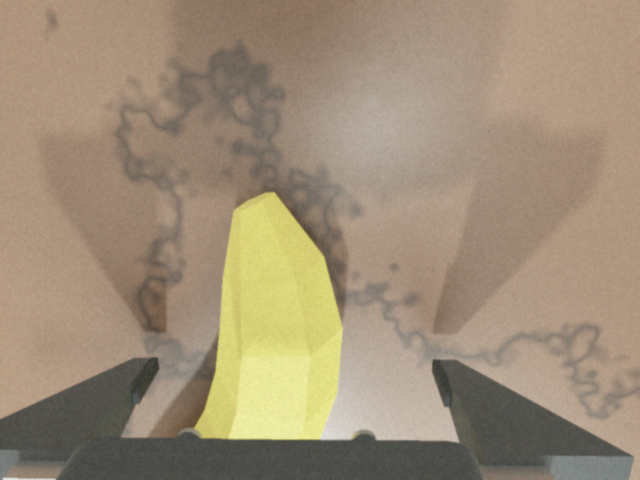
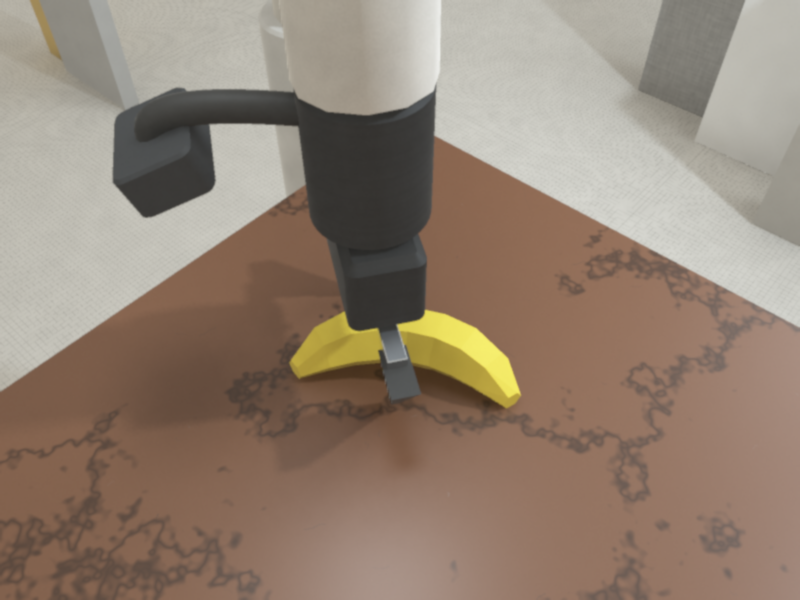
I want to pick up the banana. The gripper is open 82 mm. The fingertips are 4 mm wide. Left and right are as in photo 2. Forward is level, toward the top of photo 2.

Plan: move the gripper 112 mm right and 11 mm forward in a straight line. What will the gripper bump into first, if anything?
The banana
